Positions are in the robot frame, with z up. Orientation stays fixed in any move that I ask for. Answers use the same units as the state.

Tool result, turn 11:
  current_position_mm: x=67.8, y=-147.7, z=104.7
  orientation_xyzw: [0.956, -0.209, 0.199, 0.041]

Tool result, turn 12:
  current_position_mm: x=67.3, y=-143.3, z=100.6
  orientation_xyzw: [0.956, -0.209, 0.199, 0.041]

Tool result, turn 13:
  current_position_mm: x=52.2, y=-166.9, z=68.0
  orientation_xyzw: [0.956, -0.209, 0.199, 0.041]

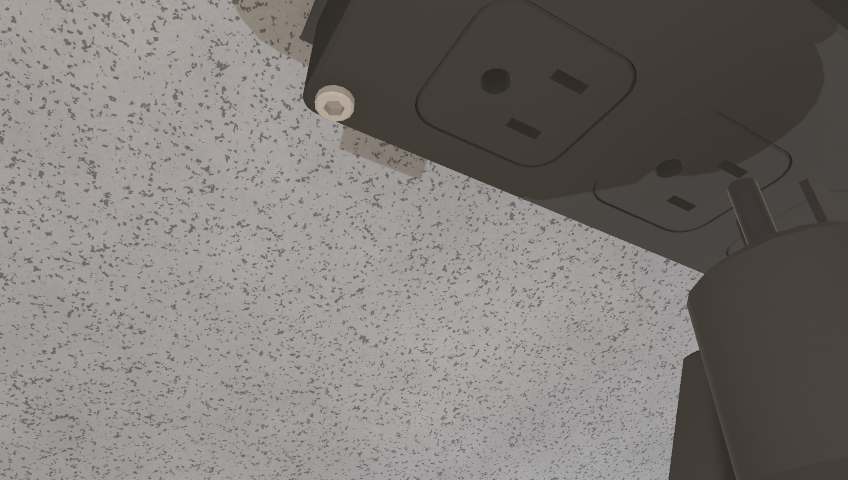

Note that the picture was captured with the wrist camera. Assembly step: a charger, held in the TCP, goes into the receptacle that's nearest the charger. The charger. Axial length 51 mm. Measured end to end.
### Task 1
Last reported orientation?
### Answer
[0.956, -0.209, 0.199, 0.041]

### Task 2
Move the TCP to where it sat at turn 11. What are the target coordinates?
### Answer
x=67.8, y=-147.7, z=104.7
